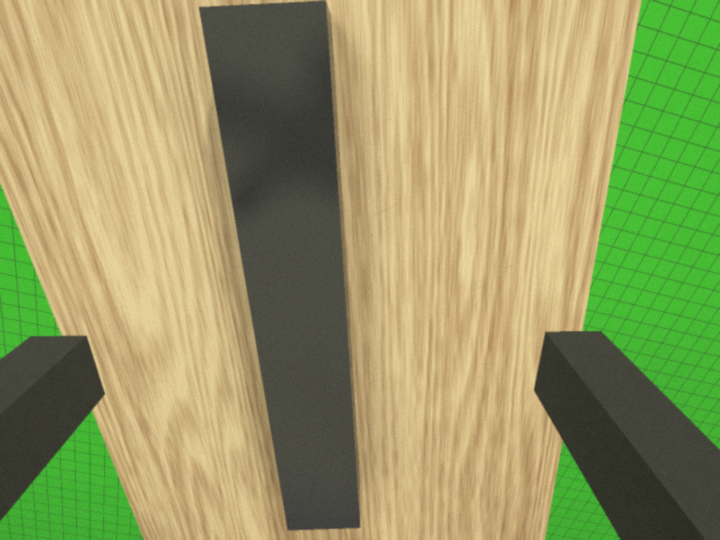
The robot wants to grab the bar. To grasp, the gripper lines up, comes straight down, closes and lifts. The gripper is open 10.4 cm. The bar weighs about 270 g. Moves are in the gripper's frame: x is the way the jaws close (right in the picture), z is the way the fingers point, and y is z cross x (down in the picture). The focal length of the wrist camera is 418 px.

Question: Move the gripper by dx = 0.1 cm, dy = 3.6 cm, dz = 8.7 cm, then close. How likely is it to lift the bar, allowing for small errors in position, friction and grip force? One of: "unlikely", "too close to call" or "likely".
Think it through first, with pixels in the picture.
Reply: Open fingertips: [228, 314] and [453, 312]
Their height above the table: 1.7 cm
Way in: clear.
The fingers overlap it by 1.2 cm from their tips.
Width at the pads: 4.1 cm
Once gripped, the pads press on it head-on.
Weight: about 270 g
Center of mass: [305, 321], 0.5 cm horizontally from the middle of where it's gripped
The pads can hold that.
Answer: likely

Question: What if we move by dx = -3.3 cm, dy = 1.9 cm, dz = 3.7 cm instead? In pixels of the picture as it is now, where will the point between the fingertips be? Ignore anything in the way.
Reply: [232, 343]

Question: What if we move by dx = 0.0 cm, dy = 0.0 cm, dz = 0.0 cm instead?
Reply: [318, 359]

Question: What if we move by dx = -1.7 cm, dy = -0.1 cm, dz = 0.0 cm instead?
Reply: [244, 357]

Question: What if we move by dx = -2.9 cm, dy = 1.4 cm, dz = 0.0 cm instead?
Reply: [206, 407]

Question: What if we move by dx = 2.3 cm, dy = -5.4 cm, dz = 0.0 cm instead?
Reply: [427, 119]

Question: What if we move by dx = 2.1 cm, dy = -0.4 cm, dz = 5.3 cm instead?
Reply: [391, 261]

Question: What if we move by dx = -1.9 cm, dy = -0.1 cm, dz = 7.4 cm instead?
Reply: [287, 247]

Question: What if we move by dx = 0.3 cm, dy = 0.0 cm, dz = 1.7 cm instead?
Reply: [336, 324]
